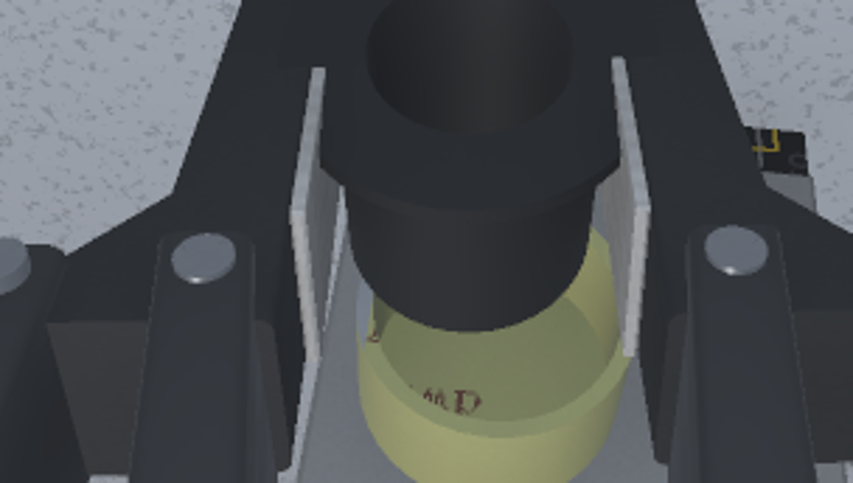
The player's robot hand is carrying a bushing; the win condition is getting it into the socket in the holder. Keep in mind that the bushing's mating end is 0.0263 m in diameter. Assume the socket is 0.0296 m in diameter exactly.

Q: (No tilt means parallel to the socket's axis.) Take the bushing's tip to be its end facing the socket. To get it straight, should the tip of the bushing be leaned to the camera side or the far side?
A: Lean it 2° to the camera side.

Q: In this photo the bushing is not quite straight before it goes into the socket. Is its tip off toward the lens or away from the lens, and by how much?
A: Away from the lens, 2°

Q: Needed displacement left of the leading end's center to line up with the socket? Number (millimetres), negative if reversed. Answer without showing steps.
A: -4.1

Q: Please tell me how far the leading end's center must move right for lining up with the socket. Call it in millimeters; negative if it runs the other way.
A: 4.1

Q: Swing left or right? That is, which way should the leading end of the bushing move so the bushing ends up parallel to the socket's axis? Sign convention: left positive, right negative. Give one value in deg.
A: 2

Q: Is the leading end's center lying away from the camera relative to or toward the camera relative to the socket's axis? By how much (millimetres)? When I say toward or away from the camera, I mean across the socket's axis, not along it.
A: 0.6 mm toward
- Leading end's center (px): (469,224)
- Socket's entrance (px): (497,305)
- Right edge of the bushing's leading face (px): (589,233)
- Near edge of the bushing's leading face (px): (458,332)
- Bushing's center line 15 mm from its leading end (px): (469,142)
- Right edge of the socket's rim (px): (621,317)
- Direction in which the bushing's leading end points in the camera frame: [-0.02, 0.66, 0.75]
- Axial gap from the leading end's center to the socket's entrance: 16.7 mm
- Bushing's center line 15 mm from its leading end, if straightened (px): (476,138)
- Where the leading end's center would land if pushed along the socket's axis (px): (463,306)
